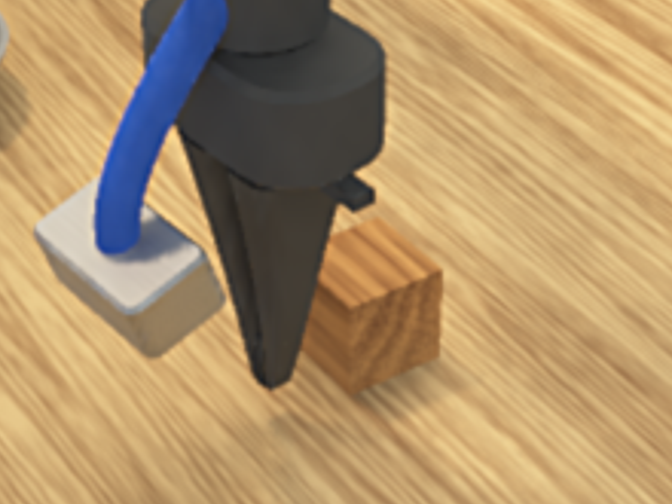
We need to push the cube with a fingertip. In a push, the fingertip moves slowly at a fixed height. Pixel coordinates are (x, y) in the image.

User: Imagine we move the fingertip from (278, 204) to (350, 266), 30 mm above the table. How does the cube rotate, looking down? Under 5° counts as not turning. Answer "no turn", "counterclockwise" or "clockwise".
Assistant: no turn
